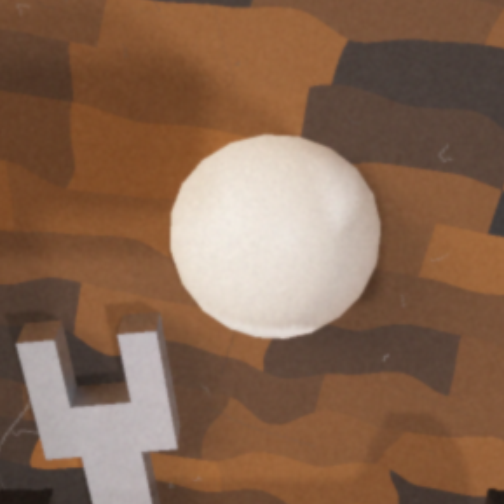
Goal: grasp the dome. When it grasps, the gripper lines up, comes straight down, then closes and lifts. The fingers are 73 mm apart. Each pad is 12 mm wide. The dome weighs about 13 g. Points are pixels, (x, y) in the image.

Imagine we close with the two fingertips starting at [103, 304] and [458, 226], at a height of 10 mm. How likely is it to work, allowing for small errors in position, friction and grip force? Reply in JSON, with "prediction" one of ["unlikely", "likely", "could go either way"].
{"prediction": "could go either way"}
